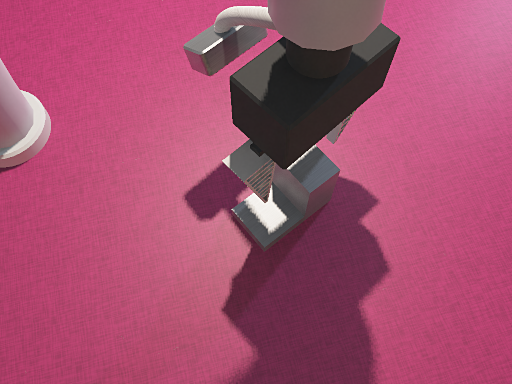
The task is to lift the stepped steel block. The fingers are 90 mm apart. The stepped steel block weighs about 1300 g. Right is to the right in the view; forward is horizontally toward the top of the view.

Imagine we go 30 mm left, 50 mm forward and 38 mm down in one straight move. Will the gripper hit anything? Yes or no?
No
